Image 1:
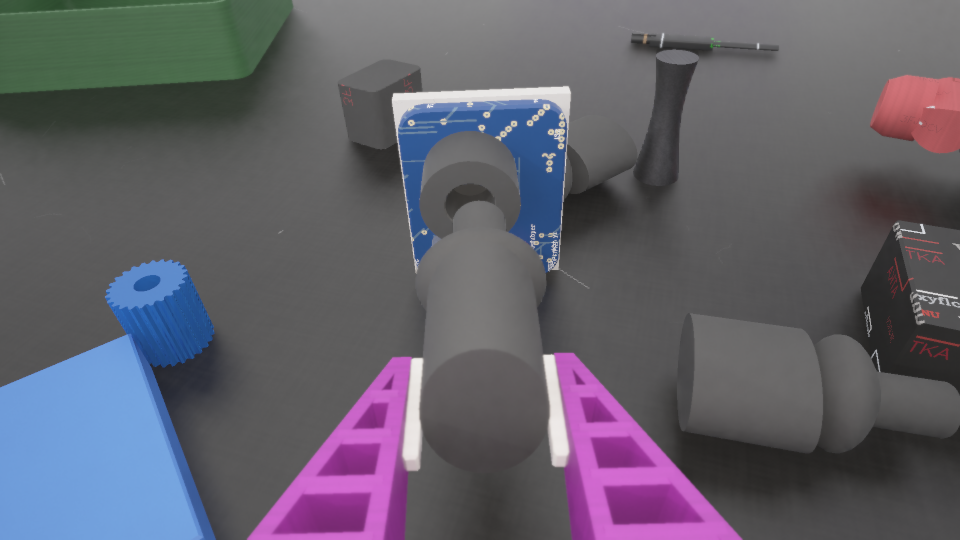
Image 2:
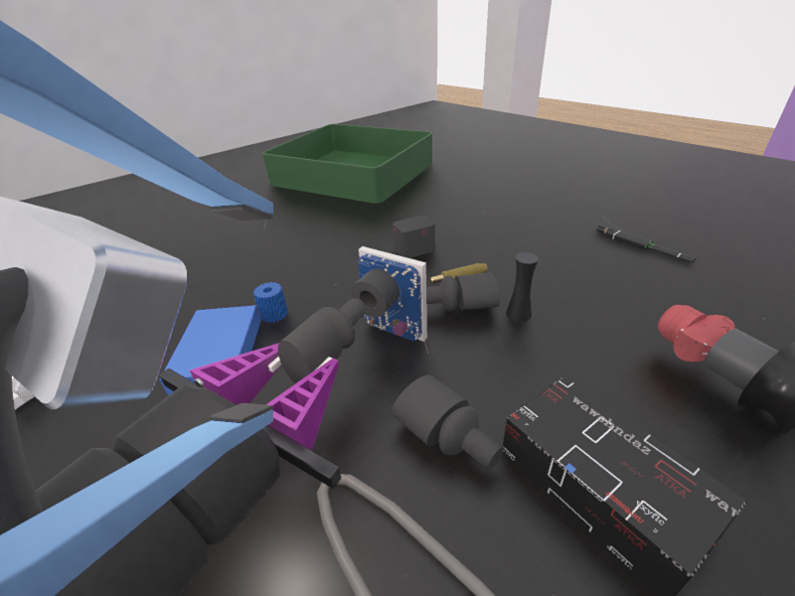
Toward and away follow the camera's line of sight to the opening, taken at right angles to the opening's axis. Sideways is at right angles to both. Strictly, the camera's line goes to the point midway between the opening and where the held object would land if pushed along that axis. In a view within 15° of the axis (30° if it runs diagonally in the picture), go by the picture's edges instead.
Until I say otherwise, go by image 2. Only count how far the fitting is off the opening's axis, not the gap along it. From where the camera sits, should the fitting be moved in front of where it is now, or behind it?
behind
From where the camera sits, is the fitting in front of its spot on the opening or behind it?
in front
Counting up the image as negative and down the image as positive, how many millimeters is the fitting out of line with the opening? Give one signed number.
-1.1 mm
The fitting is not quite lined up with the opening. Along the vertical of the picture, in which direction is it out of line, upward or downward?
Upward
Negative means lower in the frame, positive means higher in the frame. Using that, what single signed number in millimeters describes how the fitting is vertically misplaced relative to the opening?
+1.1 mm
